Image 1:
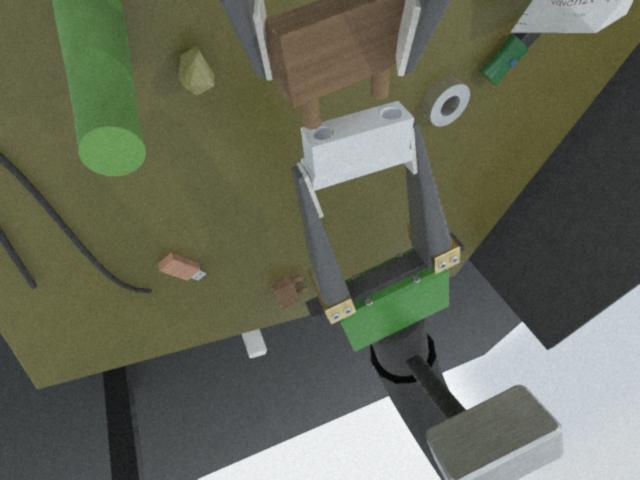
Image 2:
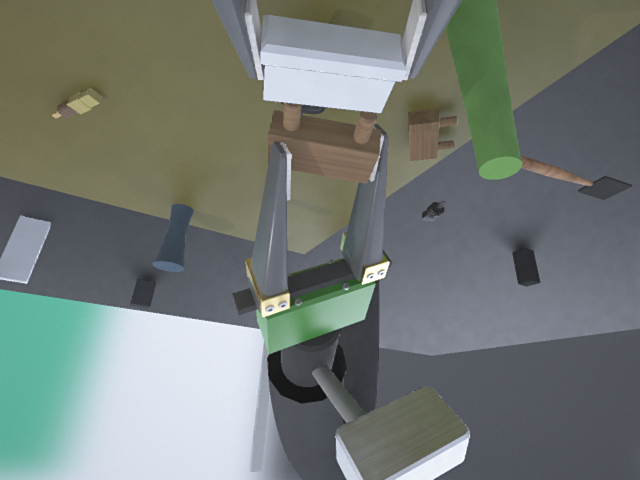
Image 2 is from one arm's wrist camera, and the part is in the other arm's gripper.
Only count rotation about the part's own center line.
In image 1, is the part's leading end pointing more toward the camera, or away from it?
away
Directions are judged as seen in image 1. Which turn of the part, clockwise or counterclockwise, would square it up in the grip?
clockwise
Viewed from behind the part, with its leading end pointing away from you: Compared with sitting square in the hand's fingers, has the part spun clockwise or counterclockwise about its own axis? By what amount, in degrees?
28.2° counterclockwise
